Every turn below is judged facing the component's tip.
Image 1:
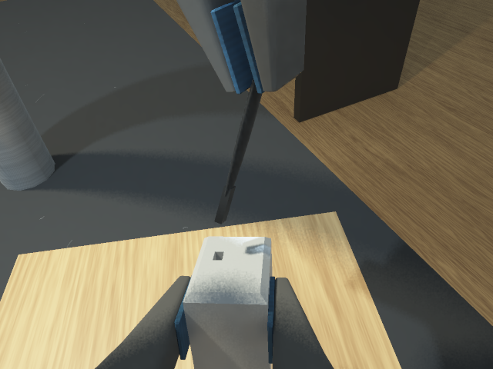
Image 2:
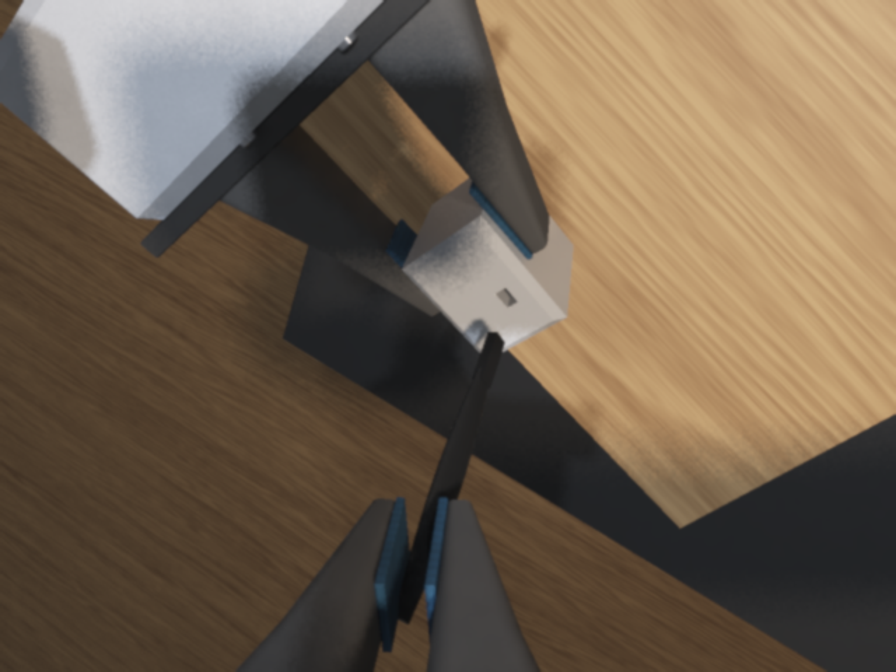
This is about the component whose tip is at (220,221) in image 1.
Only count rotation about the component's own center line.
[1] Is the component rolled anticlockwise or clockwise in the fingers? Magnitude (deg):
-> 25.0° clockwise
